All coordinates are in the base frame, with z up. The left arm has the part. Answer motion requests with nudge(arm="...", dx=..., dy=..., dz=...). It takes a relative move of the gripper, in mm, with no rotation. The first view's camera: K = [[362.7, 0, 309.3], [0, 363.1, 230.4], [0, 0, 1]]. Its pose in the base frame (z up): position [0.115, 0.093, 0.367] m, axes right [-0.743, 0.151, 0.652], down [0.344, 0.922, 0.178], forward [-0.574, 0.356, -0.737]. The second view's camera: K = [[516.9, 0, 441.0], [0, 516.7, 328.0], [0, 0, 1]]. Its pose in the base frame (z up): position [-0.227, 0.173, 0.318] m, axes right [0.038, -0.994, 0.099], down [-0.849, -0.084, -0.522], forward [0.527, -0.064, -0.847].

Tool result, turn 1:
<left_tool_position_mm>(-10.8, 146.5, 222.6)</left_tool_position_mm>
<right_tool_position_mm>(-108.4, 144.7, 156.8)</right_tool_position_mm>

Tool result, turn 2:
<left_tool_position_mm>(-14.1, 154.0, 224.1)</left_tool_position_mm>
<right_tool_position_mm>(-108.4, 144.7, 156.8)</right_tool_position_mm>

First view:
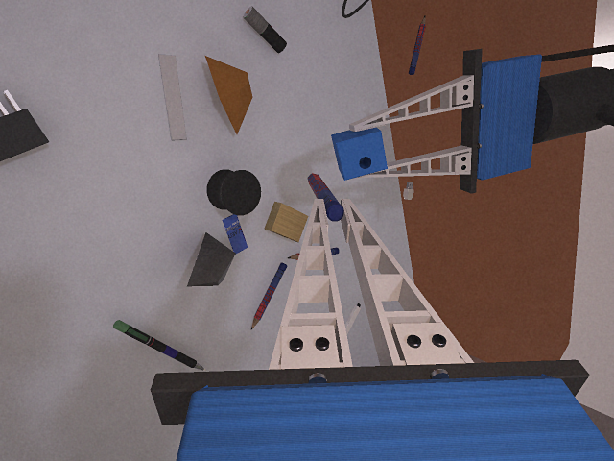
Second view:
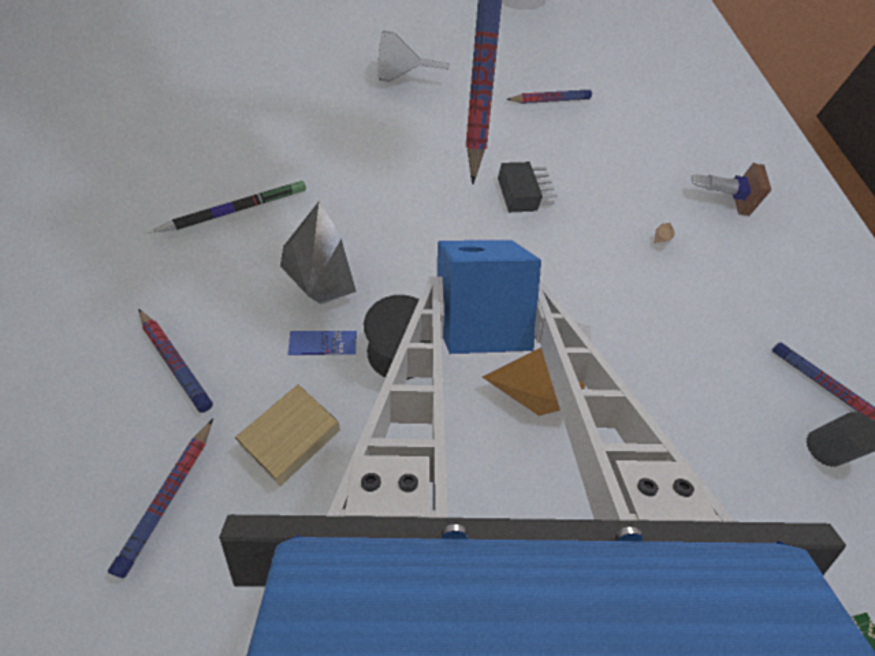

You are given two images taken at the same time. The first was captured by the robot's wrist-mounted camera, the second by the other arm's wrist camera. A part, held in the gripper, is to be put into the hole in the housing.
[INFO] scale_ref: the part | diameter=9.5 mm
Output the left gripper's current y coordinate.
154.0 mm

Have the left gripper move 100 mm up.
nudge(arm="left", dx=0.0, dy=0.0, dz=100.0)
